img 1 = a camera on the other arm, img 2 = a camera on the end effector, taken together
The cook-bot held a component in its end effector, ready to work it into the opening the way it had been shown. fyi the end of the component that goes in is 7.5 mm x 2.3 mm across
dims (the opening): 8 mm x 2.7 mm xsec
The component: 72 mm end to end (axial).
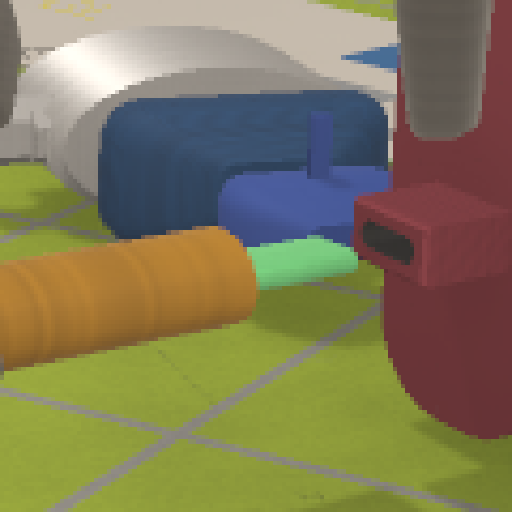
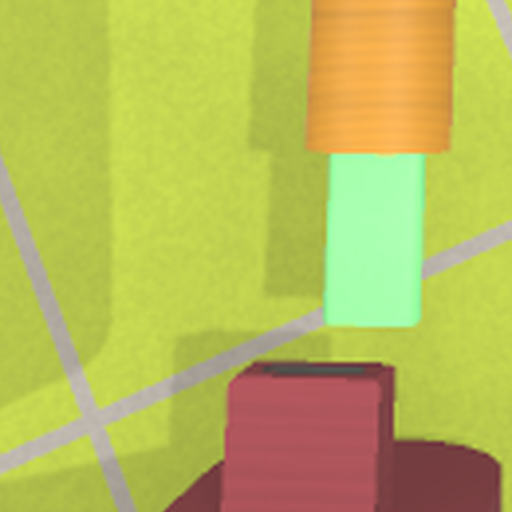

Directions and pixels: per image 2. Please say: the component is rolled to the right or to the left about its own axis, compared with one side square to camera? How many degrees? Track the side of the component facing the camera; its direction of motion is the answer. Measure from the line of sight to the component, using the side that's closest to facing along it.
Left, 9.2°
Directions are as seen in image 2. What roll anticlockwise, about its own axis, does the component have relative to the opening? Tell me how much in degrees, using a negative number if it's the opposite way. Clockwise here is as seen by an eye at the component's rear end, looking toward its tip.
2.7
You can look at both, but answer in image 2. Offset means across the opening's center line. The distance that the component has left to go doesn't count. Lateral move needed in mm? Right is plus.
-4.1 mm
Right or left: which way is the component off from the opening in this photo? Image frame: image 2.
It's off to the right.
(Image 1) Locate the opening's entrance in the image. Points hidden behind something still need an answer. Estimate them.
(387, 242)
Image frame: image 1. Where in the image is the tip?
(335, 254)
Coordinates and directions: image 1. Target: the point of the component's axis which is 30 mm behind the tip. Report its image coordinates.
(58, 306)
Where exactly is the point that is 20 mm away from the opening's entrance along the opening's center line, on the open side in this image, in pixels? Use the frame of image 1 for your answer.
(211, 275)
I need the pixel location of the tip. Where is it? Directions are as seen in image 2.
(371, 323)
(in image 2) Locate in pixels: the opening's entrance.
(314, 369)
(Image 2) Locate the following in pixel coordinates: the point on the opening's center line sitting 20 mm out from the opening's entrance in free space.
(326, 99)
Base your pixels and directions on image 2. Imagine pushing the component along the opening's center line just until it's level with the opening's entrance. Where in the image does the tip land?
(369, 365)
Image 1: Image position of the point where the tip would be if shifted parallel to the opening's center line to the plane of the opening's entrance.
(361, 249)
